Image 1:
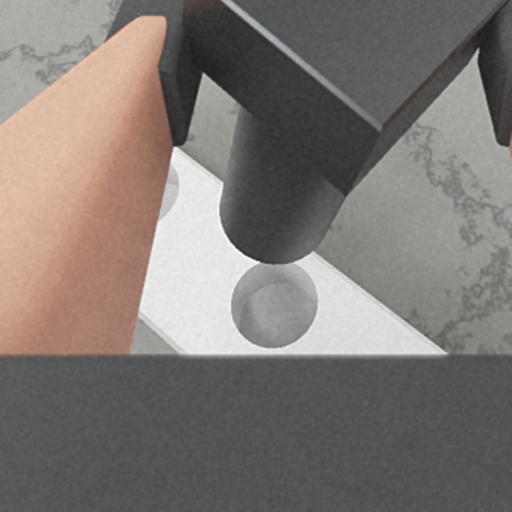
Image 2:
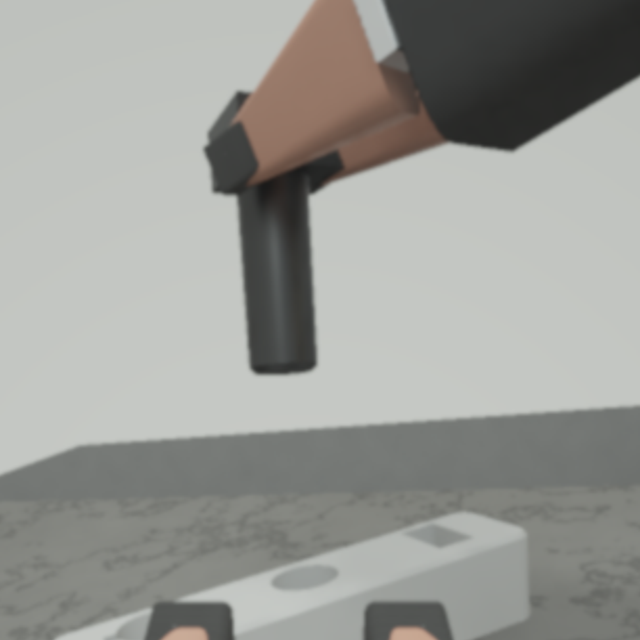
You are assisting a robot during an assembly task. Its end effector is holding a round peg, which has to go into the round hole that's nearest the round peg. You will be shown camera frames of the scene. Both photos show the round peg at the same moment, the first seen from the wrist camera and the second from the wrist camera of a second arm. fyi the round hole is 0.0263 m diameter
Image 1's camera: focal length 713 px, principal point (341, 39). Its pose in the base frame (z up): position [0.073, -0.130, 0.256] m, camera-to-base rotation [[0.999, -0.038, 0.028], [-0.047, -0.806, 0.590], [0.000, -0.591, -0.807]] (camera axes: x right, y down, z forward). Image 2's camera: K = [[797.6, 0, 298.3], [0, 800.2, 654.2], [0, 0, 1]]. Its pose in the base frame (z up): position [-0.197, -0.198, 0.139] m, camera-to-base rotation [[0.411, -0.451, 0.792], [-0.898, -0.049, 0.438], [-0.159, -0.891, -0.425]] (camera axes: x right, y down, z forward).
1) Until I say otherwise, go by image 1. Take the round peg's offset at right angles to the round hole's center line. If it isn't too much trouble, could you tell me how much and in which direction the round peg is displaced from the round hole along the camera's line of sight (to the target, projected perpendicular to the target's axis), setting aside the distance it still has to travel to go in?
3.5 mm toward the camera
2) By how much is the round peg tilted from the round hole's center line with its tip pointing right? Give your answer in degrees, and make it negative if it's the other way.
-12
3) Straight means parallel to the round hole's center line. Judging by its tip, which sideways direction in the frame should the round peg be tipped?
Right
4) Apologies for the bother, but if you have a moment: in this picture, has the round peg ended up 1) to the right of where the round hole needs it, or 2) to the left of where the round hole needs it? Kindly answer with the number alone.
1
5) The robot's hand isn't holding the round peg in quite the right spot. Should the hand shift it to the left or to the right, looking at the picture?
It should shift it to the left.
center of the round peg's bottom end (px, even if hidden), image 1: (274, 212)
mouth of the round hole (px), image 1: (274, 302)
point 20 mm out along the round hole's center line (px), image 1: (269, 281)
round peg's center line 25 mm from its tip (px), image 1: (293, 161)
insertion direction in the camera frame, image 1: [0.00, 0.59, 0.81]
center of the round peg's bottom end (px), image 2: (284, 372)
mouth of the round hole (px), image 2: (304, 577)
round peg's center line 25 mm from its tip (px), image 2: (279, 294)
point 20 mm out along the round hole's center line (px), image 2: (296, 526)
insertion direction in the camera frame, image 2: [0.16, 0.89, 0.43]
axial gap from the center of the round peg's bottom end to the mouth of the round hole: 73.1 mm
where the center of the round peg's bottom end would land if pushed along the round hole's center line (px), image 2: (315, 572)
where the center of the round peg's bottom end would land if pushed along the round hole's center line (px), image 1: (292, 309)
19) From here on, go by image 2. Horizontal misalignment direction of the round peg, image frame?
right
